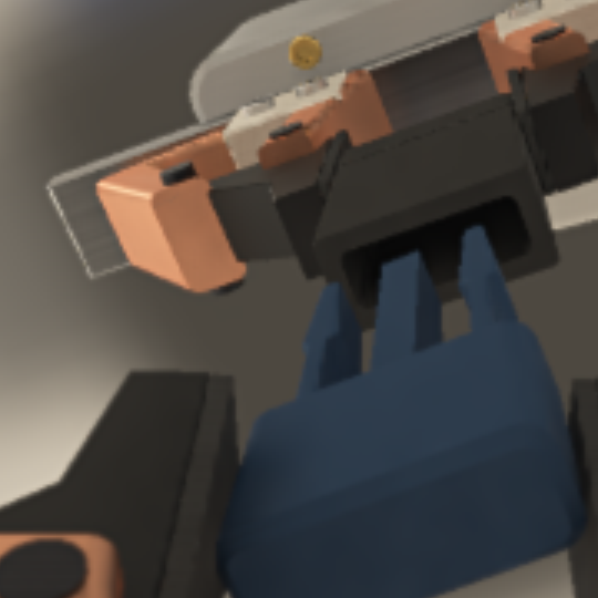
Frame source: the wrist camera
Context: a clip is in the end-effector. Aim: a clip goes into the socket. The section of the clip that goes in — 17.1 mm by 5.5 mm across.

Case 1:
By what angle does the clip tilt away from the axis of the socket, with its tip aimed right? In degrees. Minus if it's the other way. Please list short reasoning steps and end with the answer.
Tip at x=412, y=283
30 mm back along its center line: x=405, y=425
If it were straight, that would be at x=401, y=425
The difference has a component of 4.2 px right
At about 14.67 px/mm, that's 4.2 / 14.67 = 0.3 mm
Its rear end leans asin(0.3 / 30) = 1° that way, so its tip points left
So: -1
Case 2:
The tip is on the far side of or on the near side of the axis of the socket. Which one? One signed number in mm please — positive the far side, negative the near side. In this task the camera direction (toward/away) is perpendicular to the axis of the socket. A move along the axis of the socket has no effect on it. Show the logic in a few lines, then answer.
Tip at x=412, y=283, socket at x=436, y=253
Gap along the axis ≈ 7.7 mm
Pushed straight in, it lands at x=415, y=257
Its miss has a component of 5.5 px to the far side
Scale that way ≈ 10.06 px/mm
Offset = 5.5 / 10.06 = 0.5 mm
So: 0.5
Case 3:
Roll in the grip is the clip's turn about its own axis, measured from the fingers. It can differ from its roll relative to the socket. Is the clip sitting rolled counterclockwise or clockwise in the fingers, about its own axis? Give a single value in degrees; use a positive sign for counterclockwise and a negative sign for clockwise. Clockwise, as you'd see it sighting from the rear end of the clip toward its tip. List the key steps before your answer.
Across its tip, its midline runs from x=334, y=314 to x=492, y=252
Square in the fingers, that would run from x=326, y=282 to x=498, y=285
So it's rolled about 24° counterclockwise
So: 24
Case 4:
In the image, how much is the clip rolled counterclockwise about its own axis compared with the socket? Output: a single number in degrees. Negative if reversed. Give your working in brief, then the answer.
Across its tip, its midline runs from x=334, y=314 to x=492, y=252
Matched to the socket, that would run from x=332, y=311 to x=494, y=255
So it's rolled about 2° counterclockwise
So: 2
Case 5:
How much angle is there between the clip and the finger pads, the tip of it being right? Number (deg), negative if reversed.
1
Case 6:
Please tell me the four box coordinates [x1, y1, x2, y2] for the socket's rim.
[337, 192, 535, 312]
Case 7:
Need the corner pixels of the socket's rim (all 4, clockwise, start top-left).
x=337, y=254, x=514, y=192, x=535, y=251, x=360, y=312
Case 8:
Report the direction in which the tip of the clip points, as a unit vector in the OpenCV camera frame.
[-0.01, -0.33, 0.94]
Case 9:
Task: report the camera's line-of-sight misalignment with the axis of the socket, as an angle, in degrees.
18
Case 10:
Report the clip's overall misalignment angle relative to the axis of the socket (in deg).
1
